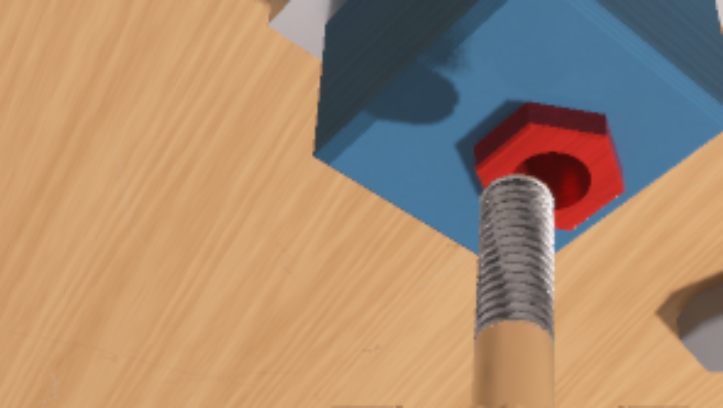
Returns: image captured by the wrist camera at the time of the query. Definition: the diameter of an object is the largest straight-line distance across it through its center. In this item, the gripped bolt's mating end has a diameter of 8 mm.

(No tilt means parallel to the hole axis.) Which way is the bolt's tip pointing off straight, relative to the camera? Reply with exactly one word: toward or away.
away
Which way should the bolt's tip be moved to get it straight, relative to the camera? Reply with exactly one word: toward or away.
toward
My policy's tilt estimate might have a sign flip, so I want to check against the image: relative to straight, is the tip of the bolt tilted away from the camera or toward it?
The tip is tilted away from the camera.
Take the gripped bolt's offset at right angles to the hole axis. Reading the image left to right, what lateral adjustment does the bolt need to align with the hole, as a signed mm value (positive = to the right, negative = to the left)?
+3.9 mm
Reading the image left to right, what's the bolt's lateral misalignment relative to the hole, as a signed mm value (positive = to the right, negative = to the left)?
-3.9 mm
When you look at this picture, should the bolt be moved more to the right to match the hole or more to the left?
right
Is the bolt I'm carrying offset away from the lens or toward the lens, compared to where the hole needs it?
It's offset toward the lens.
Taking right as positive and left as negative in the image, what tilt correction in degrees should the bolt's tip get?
-3°
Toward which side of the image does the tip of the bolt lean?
Right
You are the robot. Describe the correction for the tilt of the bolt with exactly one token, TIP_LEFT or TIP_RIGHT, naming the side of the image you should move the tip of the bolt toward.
TIP_LEFT
